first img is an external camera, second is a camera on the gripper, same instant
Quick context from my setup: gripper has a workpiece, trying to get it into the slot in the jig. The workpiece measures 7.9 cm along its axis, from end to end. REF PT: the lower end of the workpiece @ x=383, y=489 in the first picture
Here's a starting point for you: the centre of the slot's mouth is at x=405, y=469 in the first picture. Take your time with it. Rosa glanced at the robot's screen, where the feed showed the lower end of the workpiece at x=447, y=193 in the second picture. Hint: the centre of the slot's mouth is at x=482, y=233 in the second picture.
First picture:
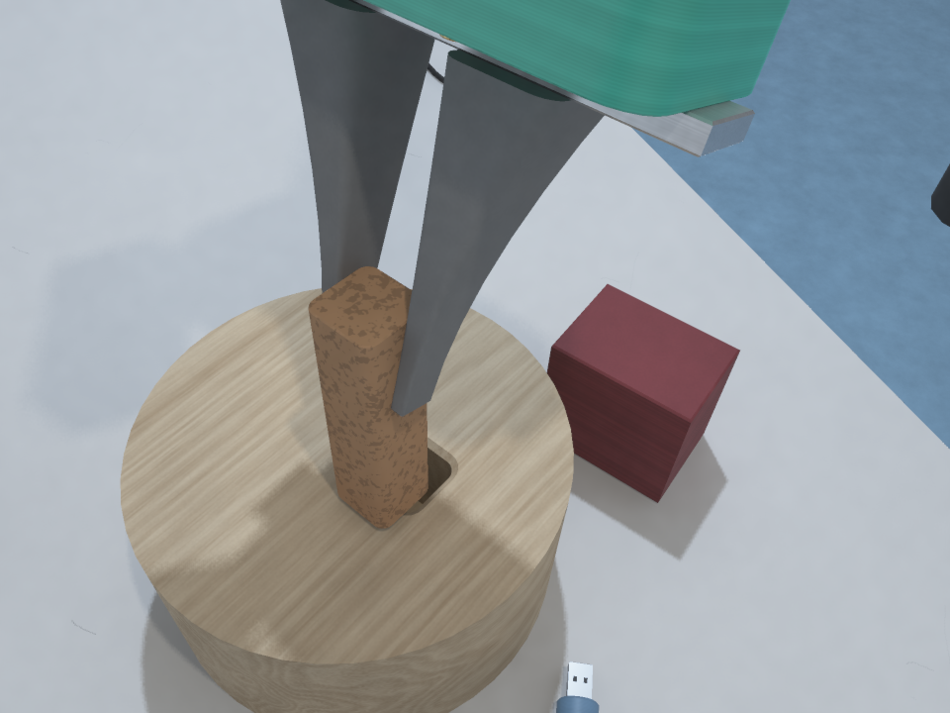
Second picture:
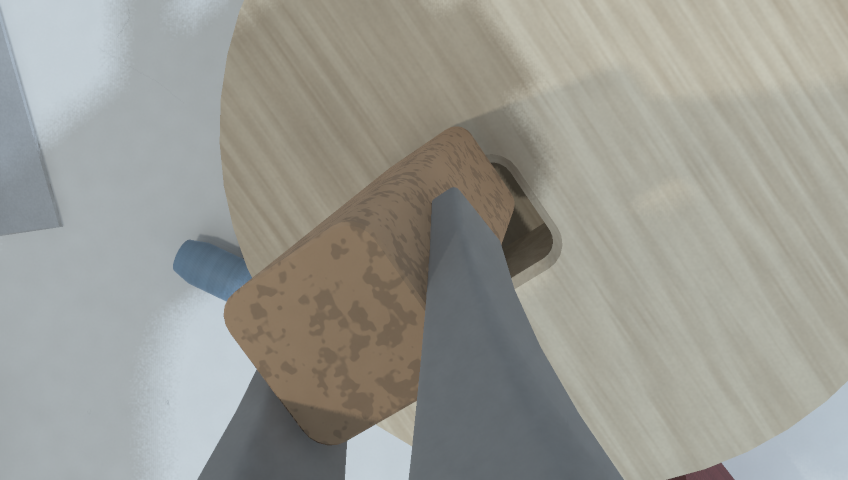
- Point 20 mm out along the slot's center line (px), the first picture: x=404, y=432
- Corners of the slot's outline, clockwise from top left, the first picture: x=353, y=472, x=403, y=426, x=457, y=465, x=408, y=515
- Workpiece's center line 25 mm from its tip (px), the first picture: x=378, y=440
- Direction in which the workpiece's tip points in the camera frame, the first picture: [-0.04, 0.67, 0.74]
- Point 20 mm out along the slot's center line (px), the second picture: x=465, y=259
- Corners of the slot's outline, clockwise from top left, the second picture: x=405, y=216, x=496, y=155, x=560, y=249, x=468, y=306
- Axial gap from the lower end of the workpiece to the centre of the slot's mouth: 1.9 mm
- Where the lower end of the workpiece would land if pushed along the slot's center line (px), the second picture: x=449, y=191
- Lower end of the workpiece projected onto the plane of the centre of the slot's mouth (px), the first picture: x=383, y=493

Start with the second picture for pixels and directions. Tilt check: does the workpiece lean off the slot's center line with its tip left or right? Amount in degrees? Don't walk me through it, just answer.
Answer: 2° left

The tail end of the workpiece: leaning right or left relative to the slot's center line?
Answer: Right

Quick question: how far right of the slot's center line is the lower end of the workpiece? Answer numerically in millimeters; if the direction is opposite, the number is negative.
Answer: -6.9

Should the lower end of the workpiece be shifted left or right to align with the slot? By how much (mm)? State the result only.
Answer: 6.9 mm right

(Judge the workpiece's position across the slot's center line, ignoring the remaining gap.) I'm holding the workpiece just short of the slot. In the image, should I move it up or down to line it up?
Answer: down

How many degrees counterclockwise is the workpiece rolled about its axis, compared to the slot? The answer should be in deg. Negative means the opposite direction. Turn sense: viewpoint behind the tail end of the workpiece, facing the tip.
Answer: -1
